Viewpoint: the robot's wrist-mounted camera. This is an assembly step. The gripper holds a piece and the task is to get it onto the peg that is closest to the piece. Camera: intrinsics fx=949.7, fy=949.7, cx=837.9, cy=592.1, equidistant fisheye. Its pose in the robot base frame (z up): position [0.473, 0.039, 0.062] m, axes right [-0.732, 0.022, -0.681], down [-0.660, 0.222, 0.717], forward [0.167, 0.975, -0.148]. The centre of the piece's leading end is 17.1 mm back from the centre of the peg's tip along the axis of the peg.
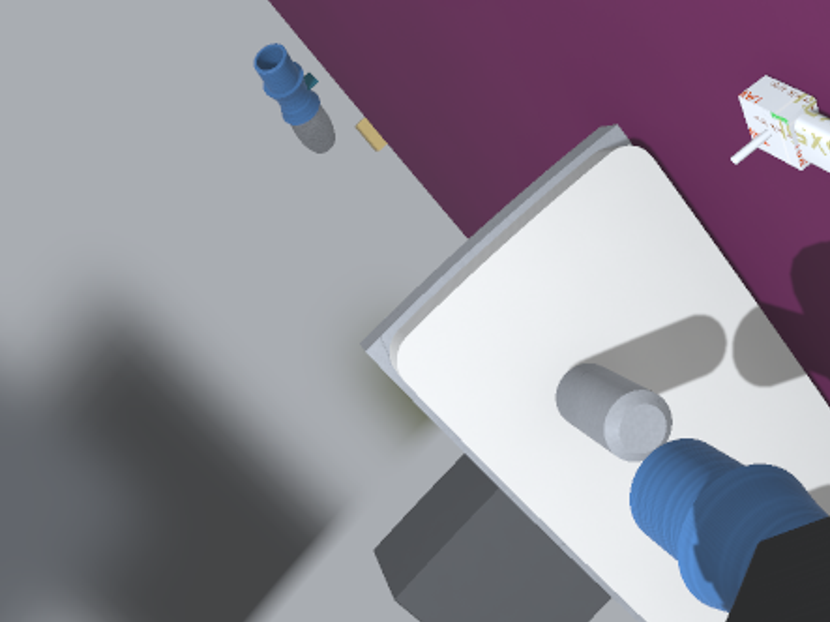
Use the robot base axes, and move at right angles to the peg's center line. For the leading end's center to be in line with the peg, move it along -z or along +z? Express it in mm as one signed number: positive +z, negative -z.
-4.5
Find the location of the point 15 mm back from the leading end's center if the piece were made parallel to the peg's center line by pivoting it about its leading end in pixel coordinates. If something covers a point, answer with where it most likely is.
(723, 521)
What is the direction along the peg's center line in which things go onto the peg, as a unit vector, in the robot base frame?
[0.78, 0.63, 0.00]
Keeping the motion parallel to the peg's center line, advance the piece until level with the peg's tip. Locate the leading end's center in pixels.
(637, 461)
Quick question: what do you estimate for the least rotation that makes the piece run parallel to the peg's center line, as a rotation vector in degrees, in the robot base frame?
[0, 0, 2]
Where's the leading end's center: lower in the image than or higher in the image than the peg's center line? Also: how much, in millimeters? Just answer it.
5.6 mm lower
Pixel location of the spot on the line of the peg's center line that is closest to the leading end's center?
(685, 454)
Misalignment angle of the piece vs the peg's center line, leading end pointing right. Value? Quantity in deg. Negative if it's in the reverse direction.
-1
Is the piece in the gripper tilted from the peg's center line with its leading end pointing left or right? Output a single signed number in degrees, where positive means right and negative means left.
-1
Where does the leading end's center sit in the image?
(678, 490)
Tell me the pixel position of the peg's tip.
(643, 429)
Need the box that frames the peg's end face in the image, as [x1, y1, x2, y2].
[619, 404, 666, 453]
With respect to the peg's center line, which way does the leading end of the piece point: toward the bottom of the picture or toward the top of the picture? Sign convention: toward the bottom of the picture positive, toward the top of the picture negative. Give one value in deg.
-2
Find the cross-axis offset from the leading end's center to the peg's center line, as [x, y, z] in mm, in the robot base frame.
[2.3, -2.8, -4.5]
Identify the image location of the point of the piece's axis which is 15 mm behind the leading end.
(725, 523)
